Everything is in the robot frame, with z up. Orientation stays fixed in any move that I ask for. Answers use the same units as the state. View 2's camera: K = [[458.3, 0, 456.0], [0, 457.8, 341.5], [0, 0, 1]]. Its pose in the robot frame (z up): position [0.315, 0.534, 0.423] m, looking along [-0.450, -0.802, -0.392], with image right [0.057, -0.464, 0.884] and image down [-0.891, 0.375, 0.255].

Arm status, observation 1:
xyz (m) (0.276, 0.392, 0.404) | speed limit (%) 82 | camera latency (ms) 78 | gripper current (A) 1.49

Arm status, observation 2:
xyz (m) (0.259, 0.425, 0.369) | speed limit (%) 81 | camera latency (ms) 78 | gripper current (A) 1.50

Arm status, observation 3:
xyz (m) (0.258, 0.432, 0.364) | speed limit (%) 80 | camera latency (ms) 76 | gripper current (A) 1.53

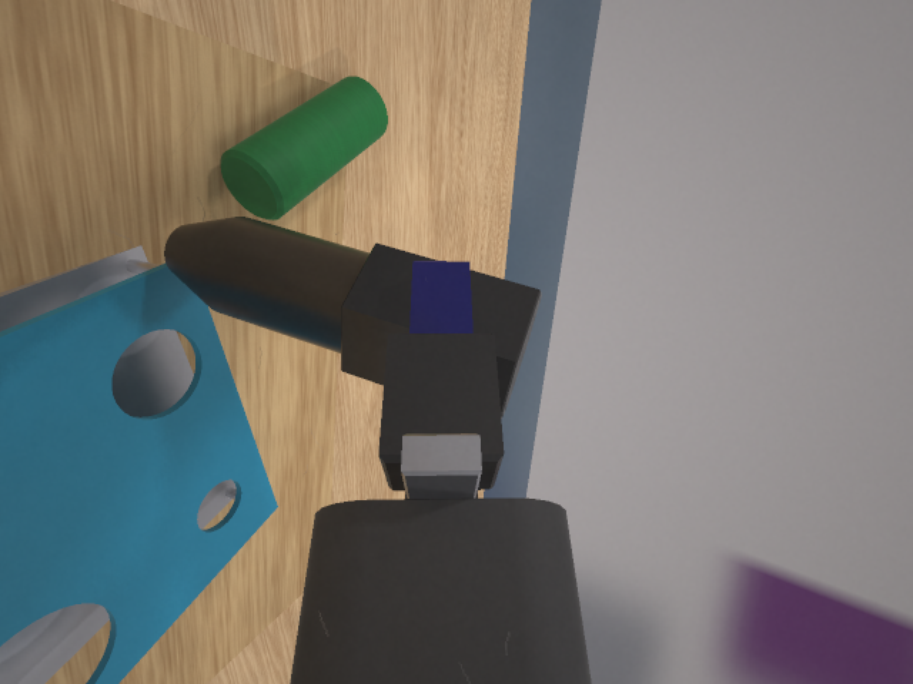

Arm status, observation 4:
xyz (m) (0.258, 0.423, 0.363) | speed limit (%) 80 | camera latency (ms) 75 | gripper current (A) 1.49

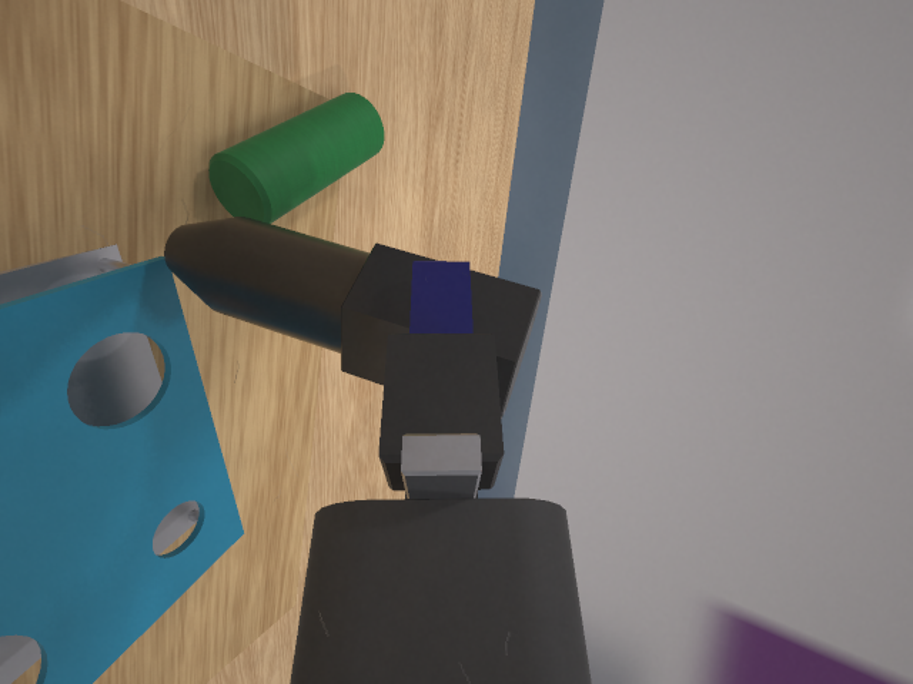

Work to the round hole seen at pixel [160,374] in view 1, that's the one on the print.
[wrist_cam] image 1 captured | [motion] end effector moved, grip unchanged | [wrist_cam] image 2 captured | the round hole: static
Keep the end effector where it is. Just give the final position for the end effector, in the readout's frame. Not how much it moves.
(0.258, 0.423, 0.363)
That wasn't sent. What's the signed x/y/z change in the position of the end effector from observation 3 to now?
(0.000, -0.009, -0.001)
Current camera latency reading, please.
75 ms
